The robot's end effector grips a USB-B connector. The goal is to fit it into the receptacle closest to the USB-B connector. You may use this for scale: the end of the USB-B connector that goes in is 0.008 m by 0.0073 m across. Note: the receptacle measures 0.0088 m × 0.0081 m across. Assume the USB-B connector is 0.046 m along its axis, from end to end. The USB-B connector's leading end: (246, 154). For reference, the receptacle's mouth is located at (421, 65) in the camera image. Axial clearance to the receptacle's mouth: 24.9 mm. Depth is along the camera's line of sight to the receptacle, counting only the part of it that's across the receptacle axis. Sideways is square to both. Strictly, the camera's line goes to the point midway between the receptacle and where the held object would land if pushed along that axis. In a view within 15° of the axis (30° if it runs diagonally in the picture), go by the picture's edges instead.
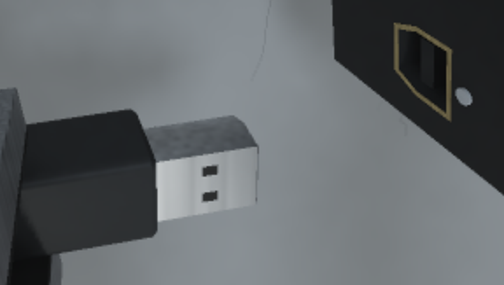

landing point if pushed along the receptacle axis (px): (421, 85)
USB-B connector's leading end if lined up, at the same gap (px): (244, 133)
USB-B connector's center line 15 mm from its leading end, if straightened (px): (128, 200)
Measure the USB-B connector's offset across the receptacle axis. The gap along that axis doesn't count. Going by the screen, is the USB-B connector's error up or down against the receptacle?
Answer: The error is down on the screen.
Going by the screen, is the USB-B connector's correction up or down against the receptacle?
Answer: The correction is up on the screen.
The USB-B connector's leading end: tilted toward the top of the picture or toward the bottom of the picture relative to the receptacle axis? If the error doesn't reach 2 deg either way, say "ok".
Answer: down
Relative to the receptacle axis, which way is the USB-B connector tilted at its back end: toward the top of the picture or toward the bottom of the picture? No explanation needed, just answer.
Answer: up
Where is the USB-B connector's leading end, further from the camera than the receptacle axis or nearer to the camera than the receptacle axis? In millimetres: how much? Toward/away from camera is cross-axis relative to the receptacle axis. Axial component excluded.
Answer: 2.1 mm further
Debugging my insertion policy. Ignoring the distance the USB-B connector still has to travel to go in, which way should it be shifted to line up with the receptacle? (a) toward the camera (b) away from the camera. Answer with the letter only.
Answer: a
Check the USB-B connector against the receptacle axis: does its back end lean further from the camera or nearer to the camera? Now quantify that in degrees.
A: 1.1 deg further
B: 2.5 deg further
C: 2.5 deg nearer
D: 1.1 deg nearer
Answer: B
